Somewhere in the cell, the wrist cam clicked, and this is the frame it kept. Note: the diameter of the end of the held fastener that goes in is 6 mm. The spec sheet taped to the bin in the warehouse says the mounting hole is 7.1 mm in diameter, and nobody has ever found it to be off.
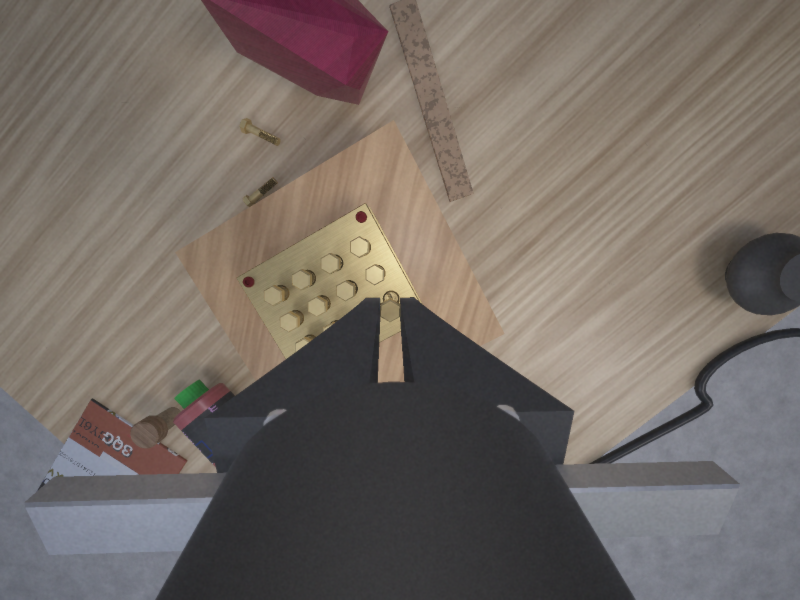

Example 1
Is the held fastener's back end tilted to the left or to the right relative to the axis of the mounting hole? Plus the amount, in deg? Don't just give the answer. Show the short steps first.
Tip at [389, 298]
20 mm back along its center line: [390, 306]
If it were straight, that would be at [387, 303]
The difference has a component of 3.0 px to the right
At about 2.08 px/mm, that's 3.0 / 2.08 = 1.4 mm
Its back end leans asin(1.4 / 20) = 4° that way, so its tip points to the left
Answer: right, 4 deg
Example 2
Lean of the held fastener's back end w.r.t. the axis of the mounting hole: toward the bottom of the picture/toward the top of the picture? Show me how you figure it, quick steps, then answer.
Tip at [389, 298]
20 mm back along its center line: [390, 306]
If it were straight, that would be at [387, 303]
The difference has a component of 2.9 px toward the bottom of the picture
At about 2.06 px/mm, that's 2.9 / 2.06 = 1.4 mm
Its back end leans asin(1.4 / 20) = 4° that way, so its tip points toward the top of the picture
Answer: down
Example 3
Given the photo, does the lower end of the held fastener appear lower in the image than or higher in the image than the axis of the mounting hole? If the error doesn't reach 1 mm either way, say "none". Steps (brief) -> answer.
Tip at [389, 298], mounting hole at [391, 298]
Gap along the axis ≈ 0.4 mm
Pushed straight in, it lands at [390, 297]
Its miss has a component of 1.0 px toward the top of the picture
Scale that way ≈ 1.83 px/mm
Offset = 1.0 / 1.83 = 0.5 mm
Answer: none
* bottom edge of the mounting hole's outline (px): [391, 305]
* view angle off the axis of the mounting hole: 9 deg
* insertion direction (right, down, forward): [0.04, -0.15, 0.99]
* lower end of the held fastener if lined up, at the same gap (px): [391, 299]
